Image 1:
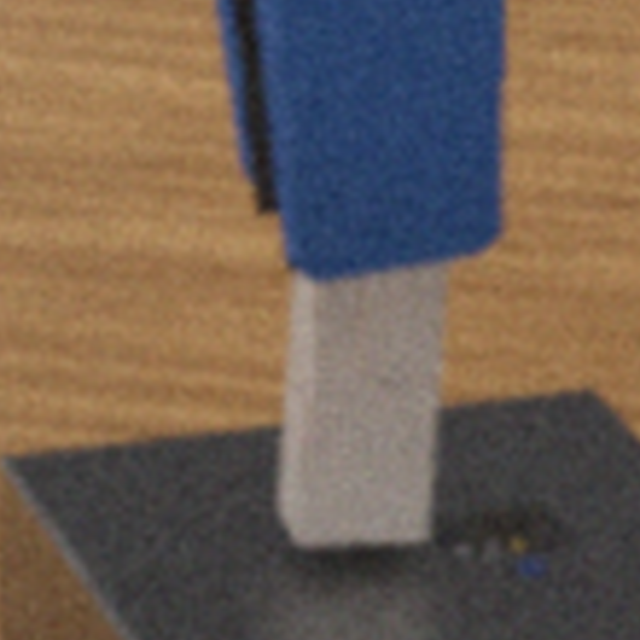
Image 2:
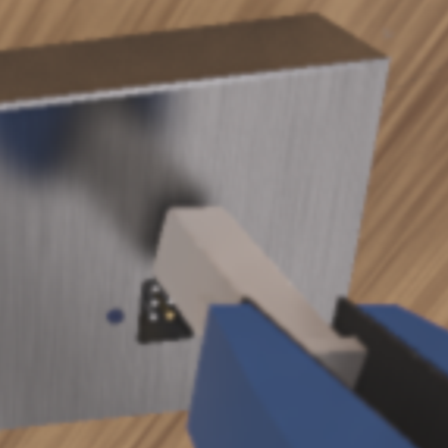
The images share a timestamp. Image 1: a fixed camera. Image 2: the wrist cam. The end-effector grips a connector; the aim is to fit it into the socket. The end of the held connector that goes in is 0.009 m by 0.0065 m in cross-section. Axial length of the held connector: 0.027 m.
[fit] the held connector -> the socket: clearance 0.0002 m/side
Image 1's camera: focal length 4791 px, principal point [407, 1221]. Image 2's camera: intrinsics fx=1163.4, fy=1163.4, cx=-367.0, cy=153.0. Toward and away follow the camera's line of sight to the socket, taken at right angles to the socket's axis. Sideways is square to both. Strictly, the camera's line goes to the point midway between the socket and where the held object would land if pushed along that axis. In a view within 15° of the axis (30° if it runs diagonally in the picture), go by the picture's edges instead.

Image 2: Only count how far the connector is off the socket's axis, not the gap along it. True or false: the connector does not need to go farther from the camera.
False
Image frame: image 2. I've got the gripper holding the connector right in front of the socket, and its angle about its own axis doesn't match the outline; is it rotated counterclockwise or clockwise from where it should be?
It's rotated 7° clockwise from where it should be.
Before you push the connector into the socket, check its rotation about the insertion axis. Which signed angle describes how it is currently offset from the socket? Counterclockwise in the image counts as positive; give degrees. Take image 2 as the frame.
-7°
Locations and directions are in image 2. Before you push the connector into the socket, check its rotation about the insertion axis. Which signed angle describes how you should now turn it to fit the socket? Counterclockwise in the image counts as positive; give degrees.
+7°
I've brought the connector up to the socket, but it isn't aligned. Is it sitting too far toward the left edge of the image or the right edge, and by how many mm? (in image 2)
The right edge, 6.4 mm
